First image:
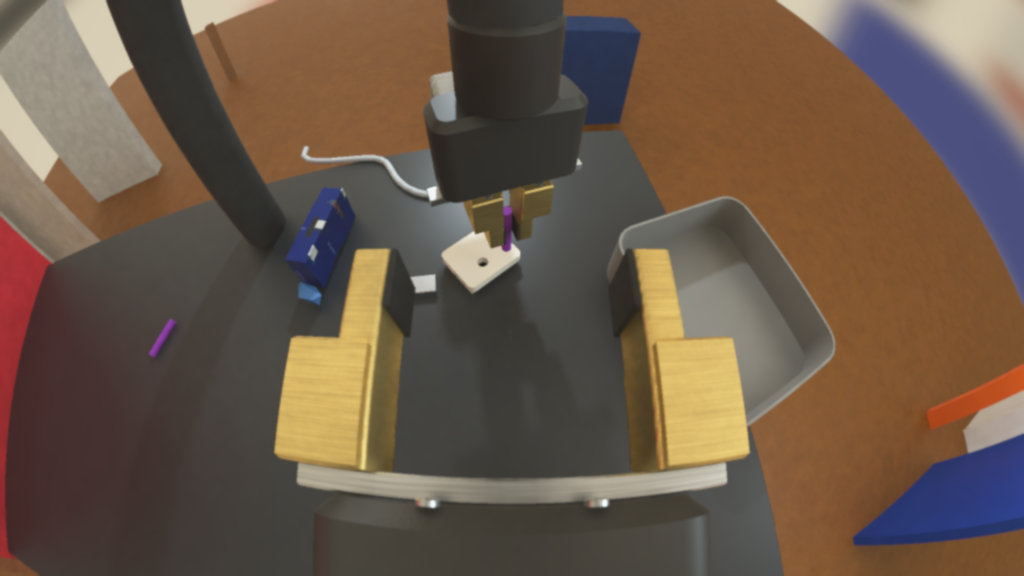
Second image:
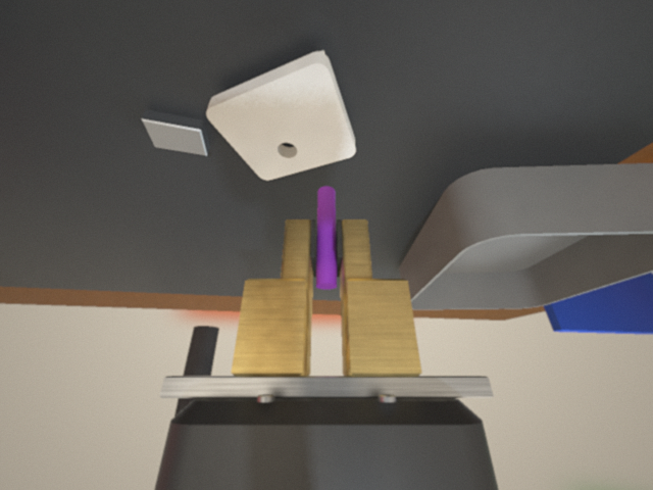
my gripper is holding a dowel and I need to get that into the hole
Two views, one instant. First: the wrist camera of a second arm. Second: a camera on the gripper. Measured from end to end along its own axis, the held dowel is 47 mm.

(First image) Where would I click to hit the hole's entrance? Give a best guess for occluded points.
(482, 262)
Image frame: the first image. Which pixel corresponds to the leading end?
(506, 247)
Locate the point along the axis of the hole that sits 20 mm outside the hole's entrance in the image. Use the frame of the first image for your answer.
(481, 248)
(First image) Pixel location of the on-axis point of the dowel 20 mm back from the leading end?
(506, 232)
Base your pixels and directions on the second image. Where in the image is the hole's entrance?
(287, 150)
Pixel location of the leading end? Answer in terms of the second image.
(326, 192)
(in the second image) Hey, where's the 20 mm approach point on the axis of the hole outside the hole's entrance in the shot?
(284, 182)
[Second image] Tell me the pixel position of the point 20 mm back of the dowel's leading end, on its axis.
(326, 227)
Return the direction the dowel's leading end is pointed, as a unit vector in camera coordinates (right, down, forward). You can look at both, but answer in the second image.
[0.00, -0.89, 0.45]
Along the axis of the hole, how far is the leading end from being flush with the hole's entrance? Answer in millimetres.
21 mm
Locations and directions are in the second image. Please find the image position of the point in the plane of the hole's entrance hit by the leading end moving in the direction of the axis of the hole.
(326, 160)
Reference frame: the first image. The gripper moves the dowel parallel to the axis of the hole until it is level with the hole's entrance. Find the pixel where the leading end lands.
(506, 261)
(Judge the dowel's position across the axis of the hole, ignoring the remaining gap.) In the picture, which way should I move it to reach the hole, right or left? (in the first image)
left
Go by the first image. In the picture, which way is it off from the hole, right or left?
right
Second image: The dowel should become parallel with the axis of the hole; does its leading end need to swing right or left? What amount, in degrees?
0.0 degrees
